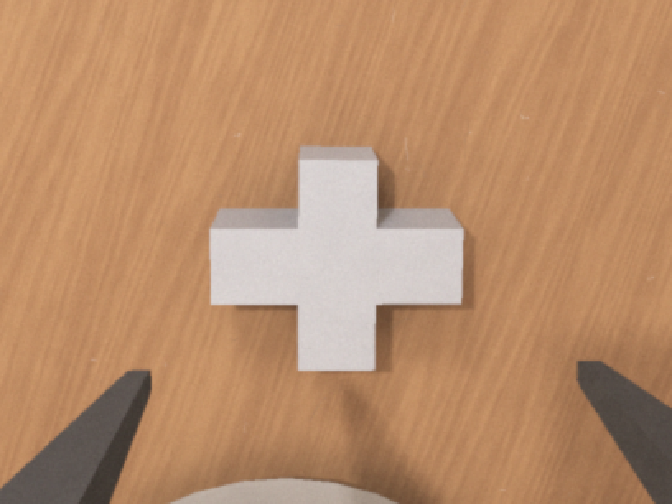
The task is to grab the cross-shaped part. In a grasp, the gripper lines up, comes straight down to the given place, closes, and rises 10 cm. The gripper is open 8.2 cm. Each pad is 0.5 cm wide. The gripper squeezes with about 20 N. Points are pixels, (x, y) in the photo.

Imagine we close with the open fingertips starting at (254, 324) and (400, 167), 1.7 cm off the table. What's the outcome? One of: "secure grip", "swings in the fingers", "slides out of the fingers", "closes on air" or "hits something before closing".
secure grip
